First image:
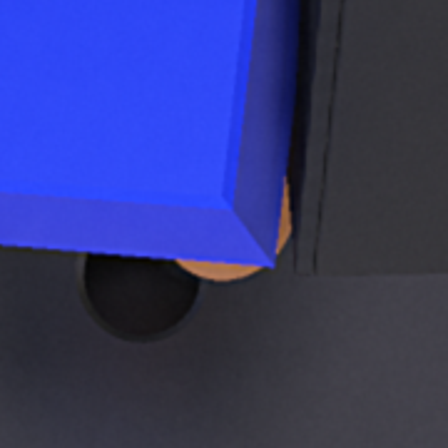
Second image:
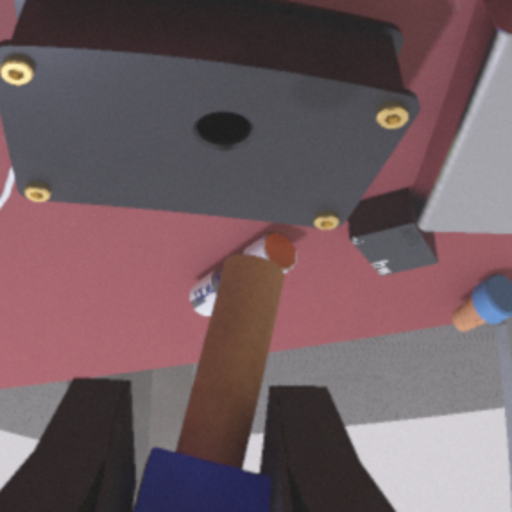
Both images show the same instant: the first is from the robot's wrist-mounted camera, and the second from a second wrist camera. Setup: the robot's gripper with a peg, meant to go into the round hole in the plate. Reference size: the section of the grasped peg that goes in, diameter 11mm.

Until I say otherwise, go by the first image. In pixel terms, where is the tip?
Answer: [225, 205]
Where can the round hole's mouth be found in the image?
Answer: [142, 273]
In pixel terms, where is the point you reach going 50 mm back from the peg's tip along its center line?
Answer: [81, 14]
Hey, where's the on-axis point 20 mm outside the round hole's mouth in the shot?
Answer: [145, 238]
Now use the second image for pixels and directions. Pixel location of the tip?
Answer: [254, 270]
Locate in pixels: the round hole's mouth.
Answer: [223, 131]
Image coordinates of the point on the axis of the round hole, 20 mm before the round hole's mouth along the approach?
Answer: [221, 213]
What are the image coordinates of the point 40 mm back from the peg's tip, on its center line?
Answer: [200, 492]
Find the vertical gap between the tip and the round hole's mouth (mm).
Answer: 31.9 mm
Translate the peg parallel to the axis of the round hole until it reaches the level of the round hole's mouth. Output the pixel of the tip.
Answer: [253, 131]
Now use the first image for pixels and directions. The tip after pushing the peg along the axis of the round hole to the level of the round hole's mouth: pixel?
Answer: [205, 267]
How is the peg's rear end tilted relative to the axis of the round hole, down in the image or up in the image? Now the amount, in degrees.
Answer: up, 1 deg
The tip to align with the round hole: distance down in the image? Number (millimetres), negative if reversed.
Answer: 0.5
